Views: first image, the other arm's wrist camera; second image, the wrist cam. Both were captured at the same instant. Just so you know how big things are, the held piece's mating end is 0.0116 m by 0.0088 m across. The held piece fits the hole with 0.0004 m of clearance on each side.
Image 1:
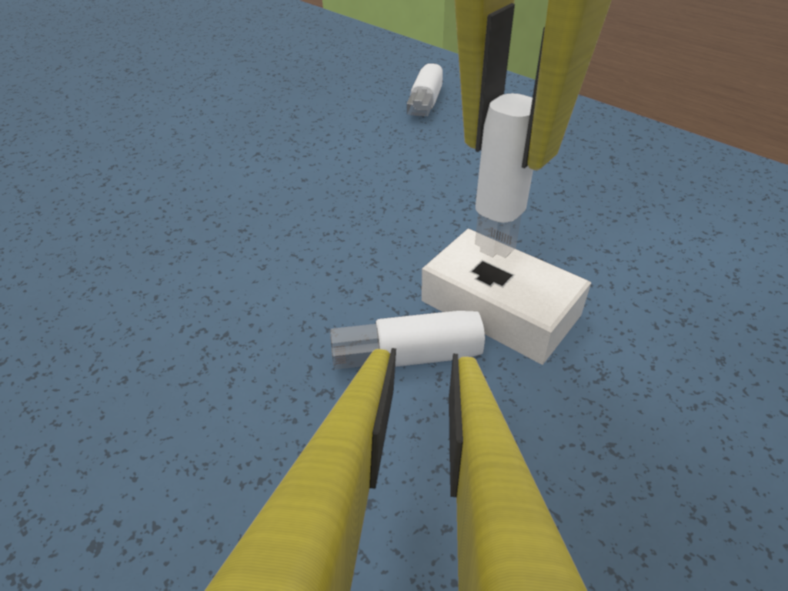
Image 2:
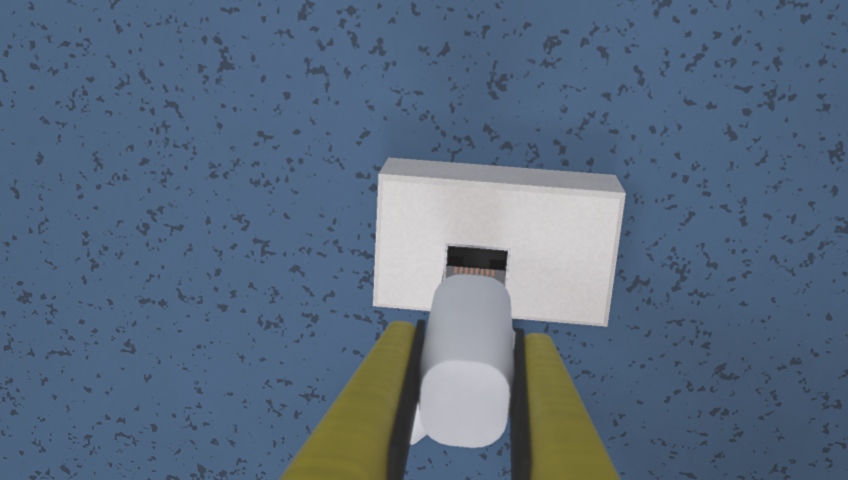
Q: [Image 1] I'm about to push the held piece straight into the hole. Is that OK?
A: Yes. It's lined up and straight, so push it straight in.
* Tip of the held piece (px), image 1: (494, 246)
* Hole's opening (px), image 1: (492, 273)
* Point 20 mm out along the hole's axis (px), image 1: (498, 225)
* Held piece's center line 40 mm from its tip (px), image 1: (511, 133)
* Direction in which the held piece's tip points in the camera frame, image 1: [0.01, 0.73, 0.69]
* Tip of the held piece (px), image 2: (473, 284)
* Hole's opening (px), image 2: (476, 264)
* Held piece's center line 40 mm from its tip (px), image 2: (466, 377)
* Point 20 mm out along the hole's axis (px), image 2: (473, 301)
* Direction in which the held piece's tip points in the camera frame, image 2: [0.08, -0.29, 0.95]
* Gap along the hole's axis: 11.3 mm
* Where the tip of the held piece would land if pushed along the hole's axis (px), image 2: (474, 264)
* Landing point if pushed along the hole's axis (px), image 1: (491, 272)
